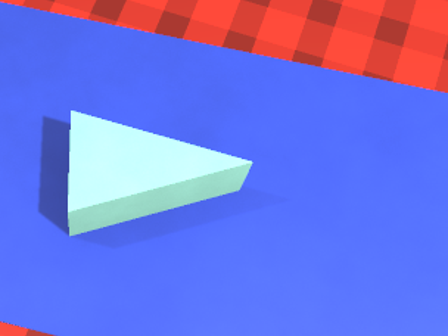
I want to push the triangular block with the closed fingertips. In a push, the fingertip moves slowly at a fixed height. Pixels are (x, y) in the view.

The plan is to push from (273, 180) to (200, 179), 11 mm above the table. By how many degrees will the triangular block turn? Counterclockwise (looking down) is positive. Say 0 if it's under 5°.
0
